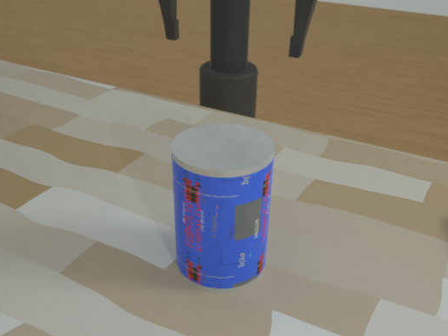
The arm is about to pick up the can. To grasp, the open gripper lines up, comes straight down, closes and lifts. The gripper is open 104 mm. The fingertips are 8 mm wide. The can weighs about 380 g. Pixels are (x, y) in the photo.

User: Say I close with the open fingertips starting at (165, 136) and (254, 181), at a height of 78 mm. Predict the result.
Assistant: A finger hits the can on the way in.
